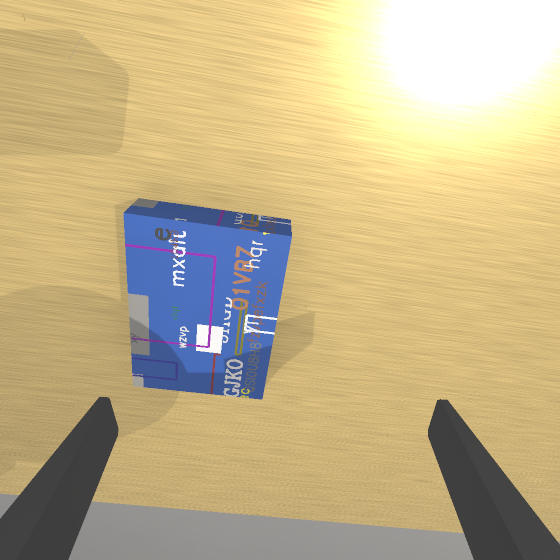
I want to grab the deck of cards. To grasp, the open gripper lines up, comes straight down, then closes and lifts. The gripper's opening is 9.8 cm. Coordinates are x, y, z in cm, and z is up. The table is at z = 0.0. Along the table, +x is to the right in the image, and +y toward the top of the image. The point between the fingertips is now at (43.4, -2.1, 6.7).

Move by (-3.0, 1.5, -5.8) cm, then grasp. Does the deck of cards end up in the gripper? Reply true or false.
true

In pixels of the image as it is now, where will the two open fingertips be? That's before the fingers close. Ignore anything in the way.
(86, 277) and (320, 279)

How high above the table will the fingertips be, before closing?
0.9 cm
